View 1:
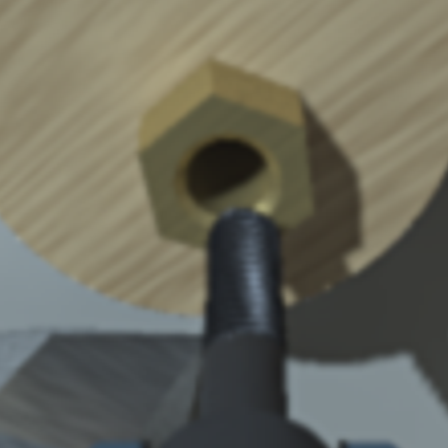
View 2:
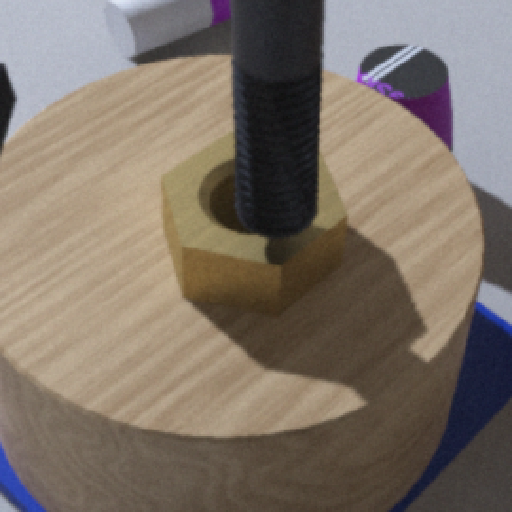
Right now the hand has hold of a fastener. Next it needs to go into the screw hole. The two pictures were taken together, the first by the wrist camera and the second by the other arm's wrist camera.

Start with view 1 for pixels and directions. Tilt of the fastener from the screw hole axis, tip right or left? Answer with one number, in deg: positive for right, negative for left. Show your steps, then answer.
Tip at [244, 238]
30 mm back along its center line: [244, 363]
If it were straight, that would be at [252, 362]
The difference has a component of 8.2 px left
At about 7.32 px/mm, that's 8.2 / 7.32 = 1.1 mm
Its back end leans asin(1.1 / 30) = 2° that way, so its tip points right
=> 2
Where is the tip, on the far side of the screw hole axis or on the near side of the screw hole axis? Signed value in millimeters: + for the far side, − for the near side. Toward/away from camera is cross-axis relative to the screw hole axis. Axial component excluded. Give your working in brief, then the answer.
View 1: tip at [244, 238], screw hole at [228, 184]
View 2: tip at [276, 210], screw hole at [254, 194]
Let g be the gap along the axis, d the offset away from view 1's camera, and s the offset to the right in view 1
s ≈ 2.1 mm
In view 1 it looks 8.2 mm out along the axis: 0.5 g + 0.86 d - 0.01 s = 8.2
In view 2 it looks -2.2 mm out along the axis: 0.69 g - 0.71 d + 0.13 s = -2.2
Solving: g = 3.9 mm, d = 7.3 mm
=> 7.3
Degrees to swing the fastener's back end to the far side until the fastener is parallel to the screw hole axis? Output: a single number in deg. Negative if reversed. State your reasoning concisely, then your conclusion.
Tip at [244, 238]
30 mm back along its center line: [244, 363]
If it were straight, that would be at [252, 362]
The difference has a component of 1.1 px to the far side
At about 5.61 px/mm, that's 1.1 / 5.61 = 0.2 mm
Its back end leans asin(0.2 / 30) = 0° that way
=> 0
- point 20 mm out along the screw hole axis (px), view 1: [231, 259]
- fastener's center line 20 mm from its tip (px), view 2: [277, 109]
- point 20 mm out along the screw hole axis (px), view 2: [258, 95]
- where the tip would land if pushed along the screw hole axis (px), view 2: [275, 228]
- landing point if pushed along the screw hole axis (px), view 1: [243, 224]
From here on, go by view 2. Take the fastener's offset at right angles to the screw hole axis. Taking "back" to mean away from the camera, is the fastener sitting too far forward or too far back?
too far forward
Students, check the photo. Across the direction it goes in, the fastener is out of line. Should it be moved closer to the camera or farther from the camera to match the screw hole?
Farther
